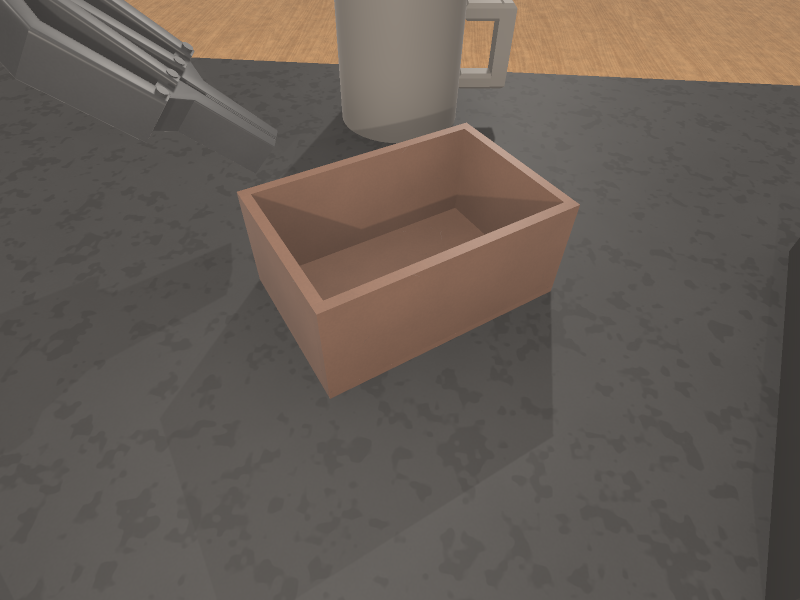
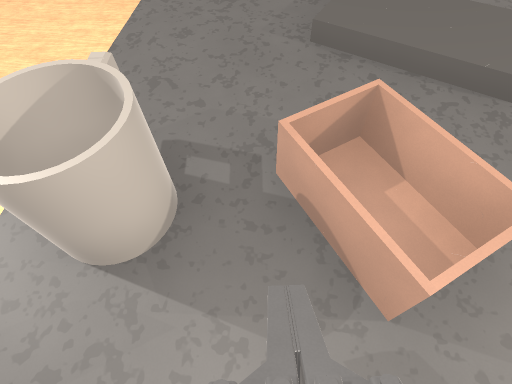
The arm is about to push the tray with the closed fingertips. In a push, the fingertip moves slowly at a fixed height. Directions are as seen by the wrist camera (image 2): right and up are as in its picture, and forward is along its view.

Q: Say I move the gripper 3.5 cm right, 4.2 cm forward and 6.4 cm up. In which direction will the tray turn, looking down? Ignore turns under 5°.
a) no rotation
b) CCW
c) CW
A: c
